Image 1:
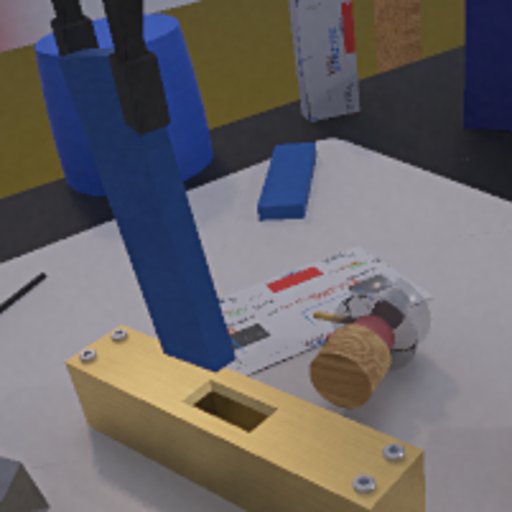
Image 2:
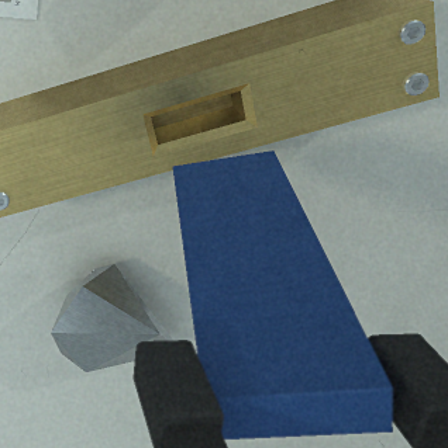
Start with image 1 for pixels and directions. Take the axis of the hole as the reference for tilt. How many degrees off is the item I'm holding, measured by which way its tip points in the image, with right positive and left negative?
4°
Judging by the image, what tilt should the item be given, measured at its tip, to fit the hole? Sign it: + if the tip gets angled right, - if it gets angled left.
-4°
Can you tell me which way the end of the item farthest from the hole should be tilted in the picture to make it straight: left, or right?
Right
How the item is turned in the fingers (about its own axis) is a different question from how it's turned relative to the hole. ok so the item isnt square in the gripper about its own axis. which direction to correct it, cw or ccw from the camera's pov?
cw
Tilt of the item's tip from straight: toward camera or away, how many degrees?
Toward, 6°
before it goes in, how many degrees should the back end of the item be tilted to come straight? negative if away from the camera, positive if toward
+6°
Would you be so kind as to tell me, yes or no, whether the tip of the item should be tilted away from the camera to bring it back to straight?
Yes
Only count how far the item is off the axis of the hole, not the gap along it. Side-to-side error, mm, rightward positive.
-4.9 mm
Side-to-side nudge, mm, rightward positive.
4.9 mm
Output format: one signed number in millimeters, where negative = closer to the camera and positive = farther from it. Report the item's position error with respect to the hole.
-3.5
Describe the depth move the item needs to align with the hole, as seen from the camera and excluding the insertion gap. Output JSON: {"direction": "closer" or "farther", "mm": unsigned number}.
{"direction": "farther", "mm": 3.5}
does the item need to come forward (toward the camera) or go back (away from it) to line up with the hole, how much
back, 3.5 mm
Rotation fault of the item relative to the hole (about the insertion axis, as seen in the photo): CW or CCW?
CW
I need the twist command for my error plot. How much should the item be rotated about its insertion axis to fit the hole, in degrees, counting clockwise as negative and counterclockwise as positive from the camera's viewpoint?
4°
